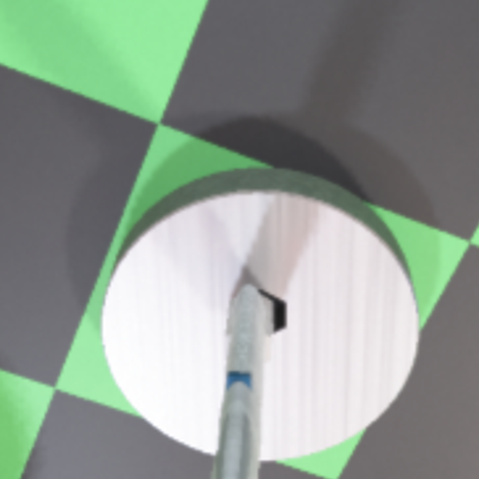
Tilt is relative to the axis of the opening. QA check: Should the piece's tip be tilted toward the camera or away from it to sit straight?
The tip should be tilted 2° toward the camera.
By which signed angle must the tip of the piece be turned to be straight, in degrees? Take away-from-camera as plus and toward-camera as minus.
-2°
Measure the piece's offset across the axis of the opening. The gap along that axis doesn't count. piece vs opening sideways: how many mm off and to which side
1.3 mm, left
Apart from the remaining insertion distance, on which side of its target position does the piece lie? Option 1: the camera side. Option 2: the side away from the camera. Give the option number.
1
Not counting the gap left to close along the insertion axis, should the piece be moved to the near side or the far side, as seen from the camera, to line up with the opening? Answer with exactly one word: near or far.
far
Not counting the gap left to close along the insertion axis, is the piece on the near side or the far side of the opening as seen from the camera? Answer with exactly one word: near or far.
near
